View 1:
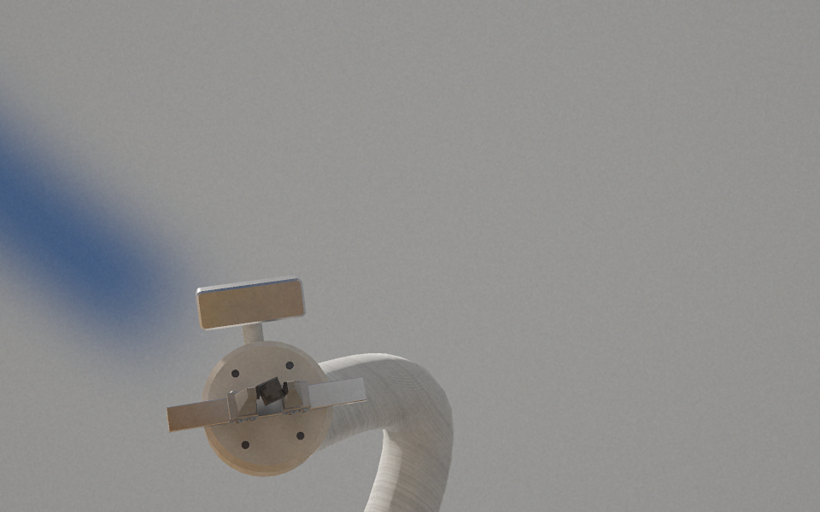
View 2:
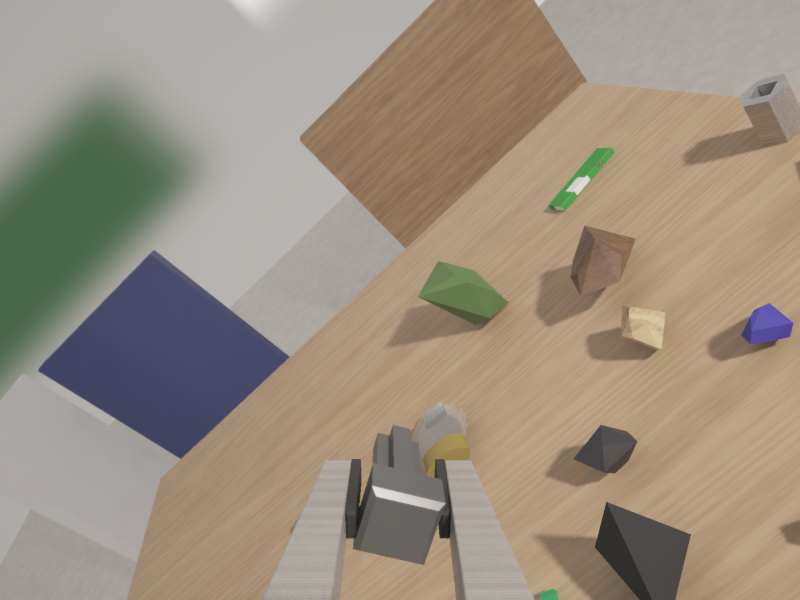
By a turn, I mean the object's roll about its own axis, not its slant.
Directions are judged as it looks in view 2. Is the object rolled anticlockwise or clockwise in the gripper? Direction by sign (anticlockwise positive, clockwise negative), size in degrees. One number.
-16

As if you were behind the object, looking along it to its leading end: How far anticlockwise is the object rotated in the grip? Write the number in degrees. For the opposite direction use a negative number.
-16

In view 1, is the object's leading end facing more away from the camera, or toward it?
toward

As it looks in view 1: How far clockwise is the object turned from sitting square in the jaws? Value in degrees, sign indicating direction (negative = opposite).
-16
